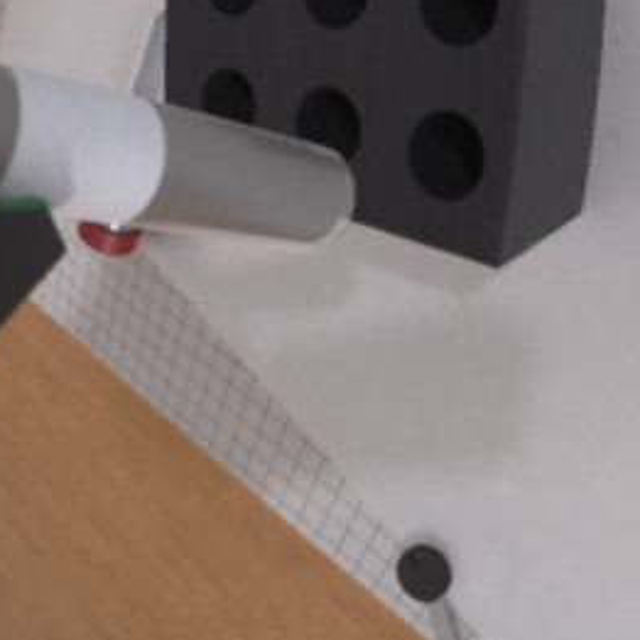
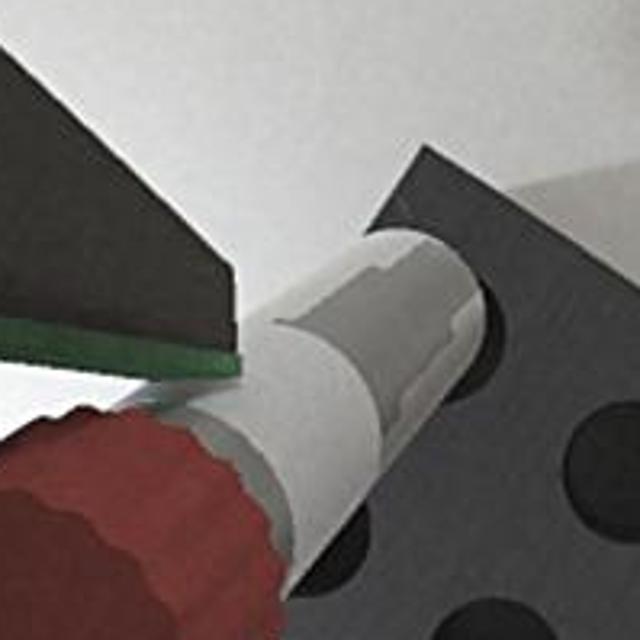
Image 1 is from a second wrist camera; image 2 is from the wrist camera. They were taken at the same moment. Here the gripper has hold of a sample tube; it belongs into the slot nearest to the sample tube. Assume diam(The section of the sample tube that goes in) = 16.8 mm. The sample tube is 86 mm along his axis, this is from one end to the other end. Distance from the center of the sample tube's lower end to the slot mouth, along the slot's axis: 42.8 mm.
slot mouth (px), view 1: [445, 155]
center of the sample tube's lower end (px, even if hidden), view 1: [316, 199]
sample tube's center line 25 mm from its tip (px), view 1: [212, 177]
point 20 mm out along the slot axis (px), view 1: [395, 173]
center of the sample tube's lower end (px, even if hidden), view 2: [403, 311]
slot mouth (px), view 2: [435, 333]
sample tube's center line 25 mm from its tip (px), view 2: [335, 374]
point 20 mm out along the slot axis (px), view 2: [416, 323]
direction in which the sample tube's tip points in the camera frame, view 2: [0.41, -0.39, 0.82]
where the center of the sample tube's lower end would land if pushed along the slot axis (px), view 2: [447, 334]
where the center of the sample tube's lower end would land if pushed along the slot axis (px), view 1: [439, 157]
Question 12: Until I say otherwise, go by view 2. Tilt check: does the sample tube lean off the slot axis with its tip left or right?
right
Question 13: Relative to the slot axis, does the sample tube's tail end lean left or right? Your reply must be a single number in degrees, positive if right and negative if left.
-6
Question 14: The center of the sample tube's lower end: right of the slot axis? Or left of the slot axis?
right
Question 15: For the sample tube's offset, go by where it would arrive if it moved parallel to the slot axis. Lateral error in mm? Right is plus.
1 mm
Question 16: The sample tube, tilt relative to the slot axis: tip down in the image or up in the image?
up
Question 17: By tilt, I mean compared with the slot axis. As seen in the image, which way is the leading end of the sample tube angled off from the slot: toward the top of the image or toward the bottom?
top
